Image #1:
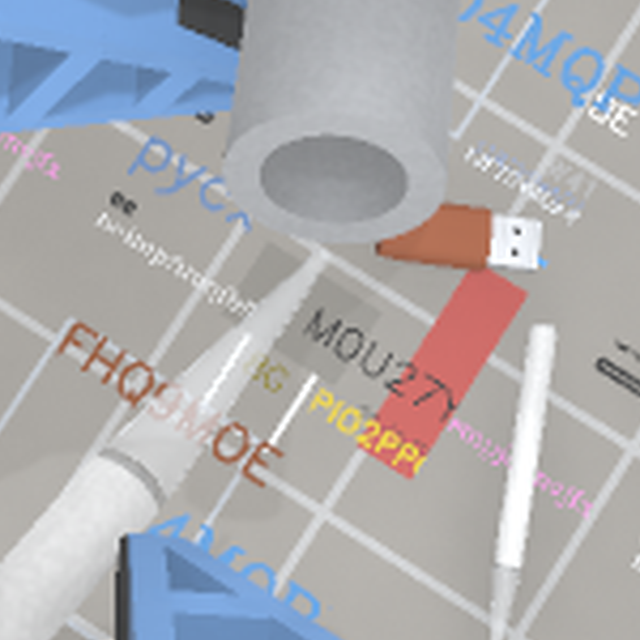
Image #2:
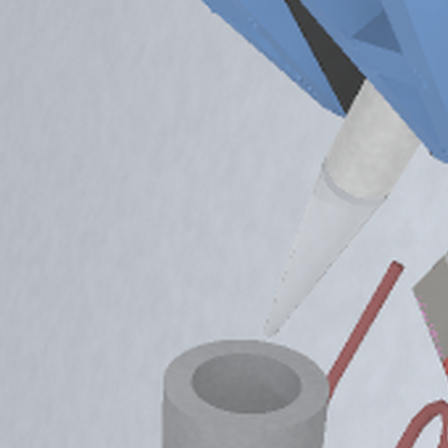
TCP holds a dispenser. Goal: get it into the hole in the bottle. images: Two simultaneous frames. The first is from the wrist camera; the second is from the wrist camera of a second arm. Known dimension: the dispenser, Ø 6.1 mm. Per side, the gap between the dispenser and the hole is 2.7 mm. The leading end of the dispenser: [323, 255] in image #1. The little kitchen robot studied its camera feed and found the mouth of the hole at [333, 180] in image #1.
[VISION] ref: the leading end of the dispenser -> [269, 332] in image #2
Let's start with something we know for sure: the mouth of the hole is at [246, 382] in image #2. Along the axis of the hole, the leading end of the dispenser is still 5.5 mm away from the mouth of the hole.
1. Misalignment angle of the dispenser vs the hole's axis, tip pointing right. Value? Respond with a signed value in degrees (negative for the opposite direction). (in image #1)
29
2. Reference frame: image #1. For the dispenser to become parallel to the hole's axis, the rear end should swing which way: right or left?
right
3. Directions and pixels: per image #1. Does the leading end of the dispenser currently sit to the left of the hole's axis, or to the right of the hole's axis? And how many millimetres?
0.1 mm left
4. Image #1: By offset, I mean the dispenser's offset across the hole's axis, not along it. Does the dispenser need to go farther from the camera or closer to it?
Closer to the camera, by 2.3 mm.
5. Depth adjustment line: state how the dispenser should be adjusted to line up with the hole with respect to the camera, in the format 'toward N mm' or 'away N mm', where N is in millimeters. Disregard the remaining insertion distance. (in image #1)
toward 2.3 mm
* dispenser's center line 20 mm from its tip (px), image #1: [170, 433]
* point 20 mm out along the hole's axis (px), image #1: [308, 401]
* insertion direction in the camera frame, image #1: [0.18, -0.86, 0.48]
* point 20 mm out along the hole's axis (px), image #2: [258, 204]
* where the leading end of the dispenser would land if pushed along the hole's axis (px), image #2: [265, 377]
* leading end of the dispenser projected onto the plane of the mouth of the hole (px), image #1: [329, 198]
